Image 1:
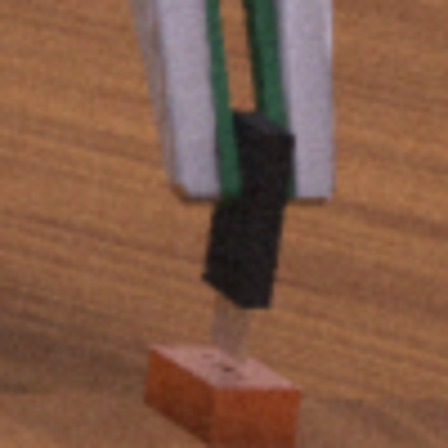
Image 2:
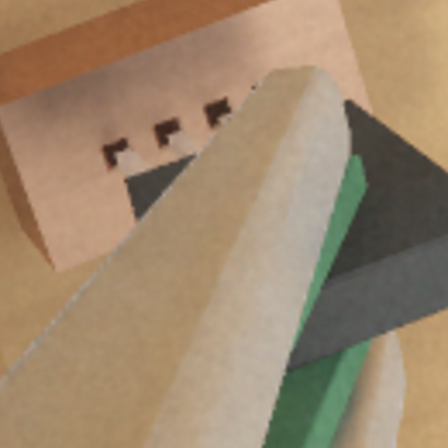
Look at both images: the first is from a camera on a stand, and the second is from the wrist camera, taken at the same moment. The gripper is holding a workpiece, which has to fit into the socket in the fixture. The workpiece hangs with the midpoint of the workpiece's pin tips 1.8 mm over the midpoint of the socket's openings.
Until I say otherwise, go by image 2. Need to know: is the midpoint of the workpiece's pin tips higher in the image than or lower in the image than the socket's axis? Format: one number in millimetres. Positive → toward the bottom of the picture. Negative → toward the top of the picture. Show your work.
Leading end at [202, 131], socket at [195, 123]
Gap along the axis ≈ 1.8 mm
Pushed straight in, it lands at [193, 122]
Its miss has a component of 1.7 px toward the top of the picture
Scale that way ≈ 14.05 px/mm
Offset = 1.7 / 14.05 = 0.1 mm
Final answer: -0.1

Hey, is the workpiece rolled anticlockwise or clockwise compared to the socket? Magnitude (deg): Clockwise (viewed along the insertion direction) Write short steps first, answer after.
Across its leading end, its midline runs from [117, 161] to [285, 102]
Matched to the socket, that would run from [118, 166] to [284, 97]
So it's rolled about 4° clockwise
Final answer: clockwise, 4°

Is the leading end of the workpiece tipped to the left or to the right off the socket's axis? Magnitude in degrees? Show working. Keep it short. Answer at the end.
Leading end at [202, 131]
30 mm back along its center line: [376, 280]
If it were straight, that would be at [367, 297]
The difference has a component of 11.1 px to the right
At about 17.09 px/mm, that's 11.1 / 17.09 = 0.6 mm
Its tail end leans asin(0.6 / 30) = 1° that way, so its leading end points to the left
Final answer: left, 1°

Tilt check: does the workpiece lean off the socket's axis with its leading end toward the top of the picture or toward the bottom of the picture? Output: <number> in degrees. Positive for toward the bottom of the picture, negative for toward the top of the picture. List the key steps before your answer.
Leading end at [202, 131]
30 mm back along its center line: [376, 280]
If it were straight, that would be at [367, 297]
The difference has a component of 14.3 px toward the top of the picture
At about 15.71 px/mm, that's 14.3 / 15.71 = 0.9 mm
Its tail end leans asin(0.9 / 30) = 2° that way, so its leading end points toward the bottom of the picture
Final answer: 2
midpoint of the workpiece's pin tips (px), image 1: [226, 353]
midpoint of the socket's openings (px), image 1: [224, 367]
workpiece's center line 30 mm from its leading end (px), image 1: [258, 139]
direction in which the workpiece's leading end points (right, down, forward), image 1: [-0.12, 0.97, 0.21]
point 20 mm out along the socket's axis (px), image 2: [298, 228]
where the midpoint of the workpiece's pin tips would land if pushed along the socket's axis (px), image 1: [225, 366]

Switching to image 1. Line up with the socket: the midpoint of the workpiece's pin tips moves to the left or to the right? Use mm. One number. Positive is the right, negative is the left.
-0.1
